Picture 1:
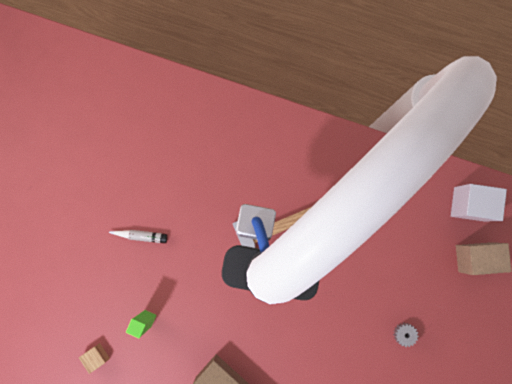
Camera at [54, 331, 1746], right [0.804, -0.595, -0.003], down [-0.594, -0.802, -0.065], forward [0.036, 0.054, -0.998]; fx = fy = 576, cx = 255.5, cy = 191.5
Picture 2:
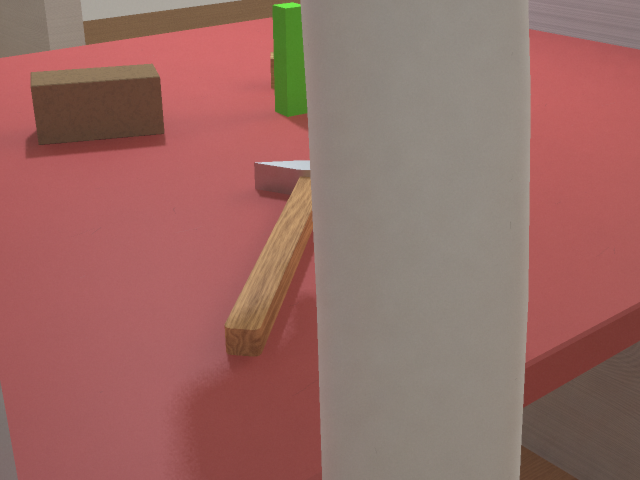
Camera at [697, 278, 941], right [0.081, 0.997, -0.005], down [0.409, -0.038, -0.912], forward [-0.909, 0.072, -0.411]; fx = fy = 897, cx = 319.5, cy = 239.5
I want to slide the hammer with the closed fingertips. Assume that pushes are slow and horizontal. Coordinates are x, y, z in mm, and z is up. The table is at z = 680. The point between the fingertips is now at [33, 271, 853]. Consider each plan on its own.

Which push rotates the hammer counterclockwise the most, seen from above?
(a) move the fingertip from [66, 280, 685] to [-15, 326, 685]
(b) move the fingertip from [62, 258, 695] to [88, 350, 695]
(b)

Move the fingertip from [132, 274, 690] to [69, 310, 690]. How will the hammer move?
It slides, and turns counterclockwise by about 15° (seen from above).

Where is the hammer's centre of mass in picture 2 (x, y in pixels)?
[314, 188]

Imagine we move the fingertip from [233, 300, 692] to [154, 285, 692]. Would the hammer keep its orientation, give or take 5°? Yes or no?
No

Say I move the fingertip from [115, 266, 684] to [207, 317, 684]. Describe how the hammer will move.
It slides, and turns counterclockwise by about 15° (seen from above).

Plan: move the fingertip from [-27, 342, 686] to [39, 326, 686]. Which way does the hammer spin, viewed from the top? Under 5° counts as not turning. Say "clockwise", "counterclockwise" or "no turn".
no turn

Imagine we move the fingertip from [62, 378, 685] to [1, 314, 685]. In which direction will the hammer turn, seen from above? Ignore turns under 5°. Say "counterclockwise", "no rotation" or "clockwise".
counterclockwise
